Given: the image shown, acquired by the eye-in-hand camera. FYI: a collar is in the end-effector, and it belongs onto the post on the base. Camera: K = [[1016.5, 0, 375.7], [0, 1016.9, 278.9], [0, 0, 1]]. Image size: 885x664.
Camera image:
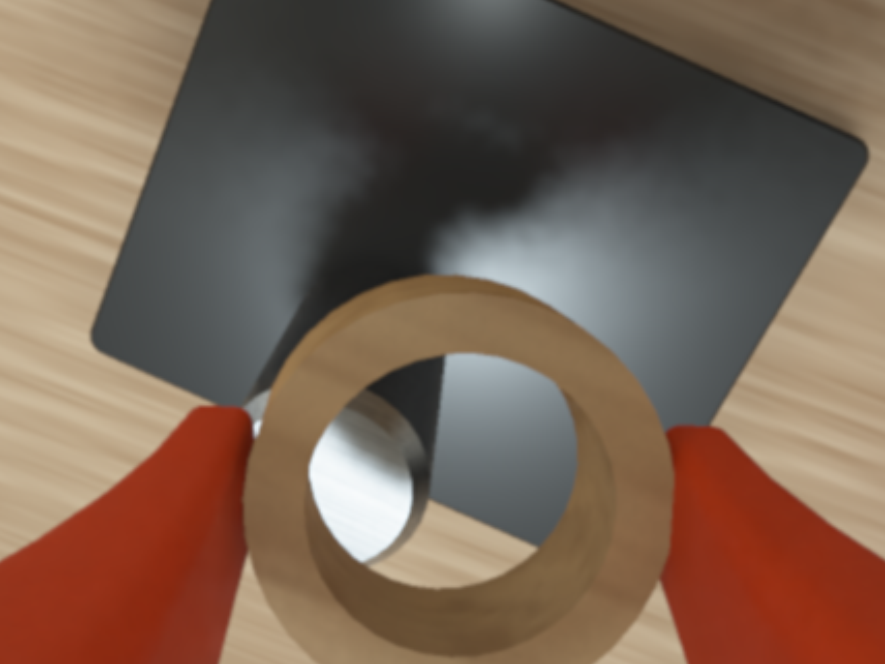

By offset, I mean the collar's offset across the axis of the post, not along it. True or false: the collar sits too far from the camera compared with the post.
False
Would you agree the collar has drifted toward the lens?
Yes
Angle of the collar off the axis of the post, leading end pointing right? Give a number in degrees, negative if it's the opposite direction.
-6
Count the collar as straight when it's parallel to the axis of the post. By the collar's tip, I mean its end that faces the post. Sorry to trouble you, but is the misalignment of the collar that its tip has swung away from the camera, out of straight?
Yes
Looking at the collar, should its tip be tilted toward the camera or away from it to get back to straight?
toward
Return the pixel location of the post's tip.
[320, 487]
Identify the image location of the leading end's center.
[444, 459]
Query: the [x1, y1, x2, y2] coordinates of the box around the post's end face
[230, 403, 411, 567]
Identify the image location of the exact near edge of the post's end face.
[337, 405]
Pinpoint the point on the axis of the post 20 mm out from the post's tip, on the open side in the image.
[286, 588]
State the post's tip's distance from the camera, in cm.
11.9 cm
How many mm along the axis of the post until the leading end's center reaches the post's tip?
14.0 mm
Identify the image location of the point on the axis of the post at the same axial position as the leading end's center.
[297, 554]
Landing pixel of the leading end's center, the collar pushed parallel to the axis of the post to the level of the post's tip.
[449, 400]
